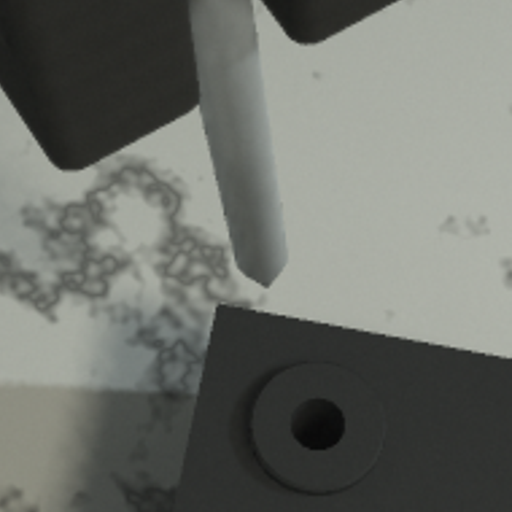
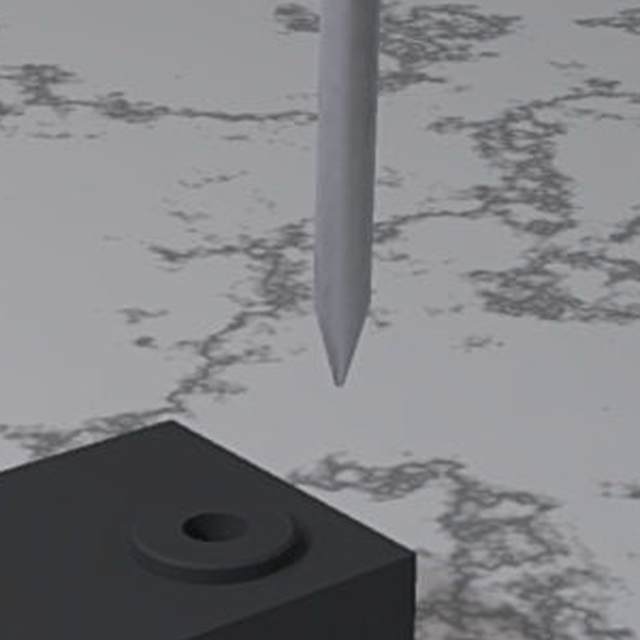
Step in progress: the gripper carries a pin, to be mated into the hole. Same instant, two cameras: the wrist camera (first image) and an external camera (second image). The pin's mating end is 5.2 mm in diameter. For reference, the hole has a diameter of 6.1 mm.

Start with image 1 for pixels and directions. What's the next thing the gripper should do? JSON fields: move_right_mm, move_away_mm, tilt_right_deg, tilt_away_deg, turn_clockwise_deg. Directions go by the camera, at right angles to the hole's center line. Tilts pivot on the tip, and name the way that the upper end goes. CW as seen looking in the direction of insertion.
{"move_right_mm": 6.5, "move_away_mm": -9.4, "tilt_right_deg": 4, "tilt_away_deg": 3, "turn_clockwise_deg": 0}
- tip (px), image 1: (266,284)
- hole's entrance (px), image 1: (317,424)
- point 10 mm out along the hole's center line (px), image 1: (321,393)
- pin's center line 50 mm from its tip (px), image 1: (218,26)
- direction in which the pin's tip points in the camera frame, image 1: [0.01, 0.18, 0.98]
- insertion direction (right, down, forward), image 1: [-0.06, 0.23, 0.97]
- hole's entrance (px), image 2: (215,527)
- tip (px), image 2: (339,385)
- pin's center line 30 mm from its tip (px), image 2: (348,61)
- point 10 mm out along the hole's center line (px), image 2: (215,429)
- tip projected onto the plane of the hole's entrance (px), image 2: (336,537)
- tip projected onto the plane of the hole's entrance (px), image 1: (265,340)
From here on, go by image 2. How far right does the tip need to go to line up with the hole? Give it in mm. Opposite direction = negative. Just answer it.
-11
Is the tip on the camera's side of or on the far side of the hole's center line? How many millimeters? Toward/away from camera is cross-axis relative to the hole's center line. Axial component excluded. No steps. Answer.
camera's side, 2 mm
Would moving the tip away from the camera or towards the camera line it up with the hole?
away
